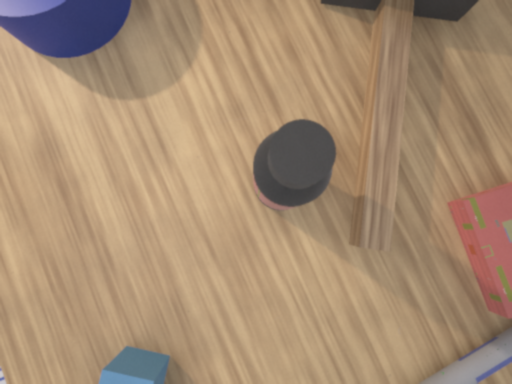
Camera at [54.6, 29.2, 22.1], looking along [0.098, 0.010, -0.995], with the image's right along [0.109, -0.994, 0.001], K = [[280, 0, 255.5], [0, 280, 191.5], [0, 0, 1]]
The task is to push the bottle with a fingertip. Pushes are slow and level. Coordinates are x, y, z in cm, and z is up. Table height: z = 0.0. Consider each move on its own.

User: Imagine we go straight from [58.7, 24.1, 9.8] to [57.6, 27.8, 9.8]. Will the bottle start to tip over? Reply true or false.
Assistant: true

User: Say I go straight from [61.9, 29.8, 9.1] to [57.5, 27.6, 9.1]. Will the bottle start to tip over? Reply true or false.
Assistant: true
